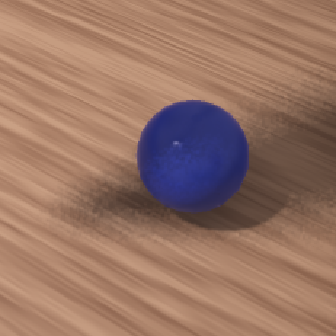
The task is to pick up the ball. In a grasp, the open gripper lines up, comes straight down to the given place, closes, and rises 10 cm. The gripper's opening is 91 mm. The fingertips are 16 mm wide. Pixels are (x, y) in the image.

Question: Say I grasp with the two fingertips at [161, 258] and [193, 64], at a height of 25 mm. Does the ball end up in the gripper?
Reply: Yes
